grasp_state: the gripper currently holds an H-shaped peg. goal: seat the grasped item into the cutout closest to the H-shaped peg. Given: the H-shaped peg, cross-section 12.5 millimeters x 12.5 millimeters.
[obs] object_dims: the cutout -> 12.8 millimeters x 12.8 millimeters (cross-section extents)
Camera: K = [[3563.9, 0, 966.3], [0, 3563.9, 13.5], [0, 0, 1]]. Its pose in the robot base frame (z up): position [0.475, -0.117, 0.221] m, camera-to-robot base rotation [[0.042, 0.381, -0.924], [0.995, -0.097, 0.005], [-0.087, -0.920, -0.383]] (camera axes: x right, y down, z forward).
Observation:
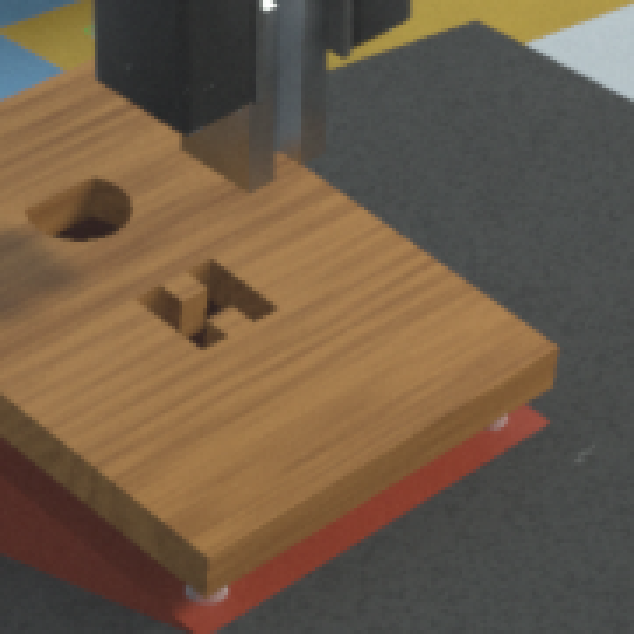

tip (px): (253, 155)
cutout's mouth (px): (207, 303)
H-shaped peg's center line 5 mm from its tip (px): (253, 123)
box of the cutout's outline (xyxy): [141, 258, 272, 350]
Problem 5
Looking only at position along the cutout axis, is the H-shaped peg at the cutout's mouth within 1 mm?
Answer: no
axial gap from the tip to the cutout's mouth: 20.8 mm
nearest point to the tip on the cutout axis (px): (217, 174)
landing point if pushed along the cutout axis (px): (242, 284)
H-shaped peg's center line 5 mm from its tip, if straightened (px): (255, 123)
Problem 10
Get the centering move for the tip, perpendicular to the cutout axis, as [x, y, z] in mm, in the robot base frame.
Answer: [4.6, -3.8, 0.0]
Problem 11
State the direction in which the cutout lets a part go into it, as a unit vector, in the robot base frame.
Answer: [-0.22, -0.25, -0.94]
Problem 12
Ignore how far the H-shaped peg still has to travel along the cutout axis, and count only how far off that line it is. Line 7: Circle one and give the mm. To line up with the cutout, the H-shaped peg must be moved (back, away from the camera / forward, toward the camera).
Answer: Forward, toward the camera, 4.3 mm
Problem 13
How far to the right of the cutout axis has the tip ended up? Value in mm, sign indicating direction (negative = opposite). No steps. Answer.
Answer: 4.2
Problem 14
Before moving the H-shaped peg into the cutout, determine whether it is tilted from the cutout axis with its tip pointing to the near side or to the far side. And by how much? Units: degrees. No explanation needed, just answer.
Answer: near side, 1 deg
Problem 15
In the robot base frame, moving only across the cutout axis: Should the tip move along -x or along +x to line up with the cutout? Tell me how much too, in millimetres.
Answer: +x, 4.6 mm
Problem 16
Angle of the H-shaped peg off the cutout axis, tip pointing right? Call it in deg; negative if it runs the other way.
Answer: 4
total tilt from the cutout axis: 4 deg
